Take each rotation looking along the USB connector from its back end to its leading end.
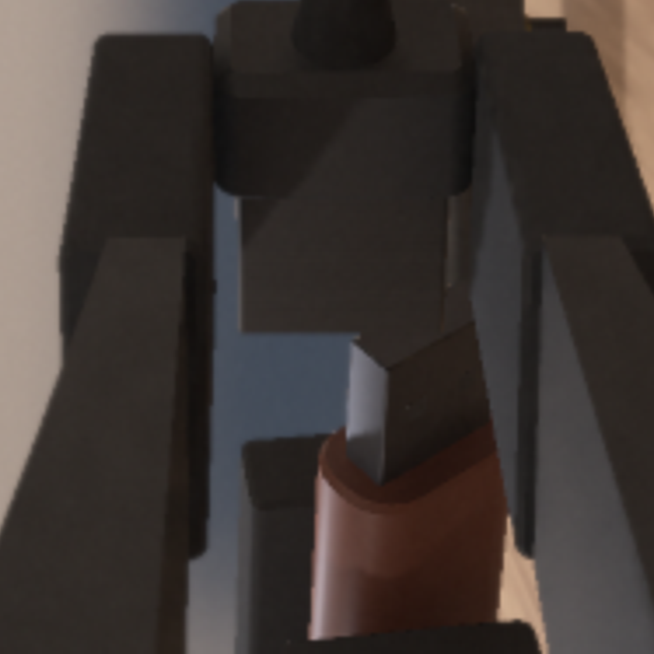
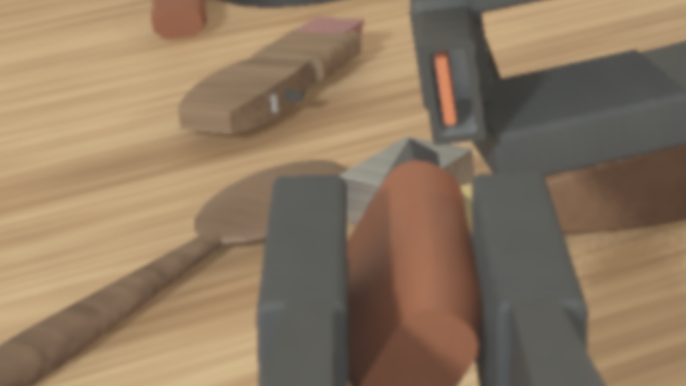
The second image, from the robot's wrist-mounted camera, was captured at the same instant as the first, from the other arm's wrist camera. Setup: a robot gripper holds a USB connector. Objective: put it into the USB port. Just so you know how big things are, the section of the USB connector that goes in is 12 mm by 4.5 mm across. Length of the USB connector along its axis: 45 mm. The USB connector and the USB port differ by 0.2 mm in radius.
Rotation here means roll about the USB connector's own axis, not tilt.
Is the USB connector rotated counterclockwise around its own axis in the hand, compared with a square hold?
no
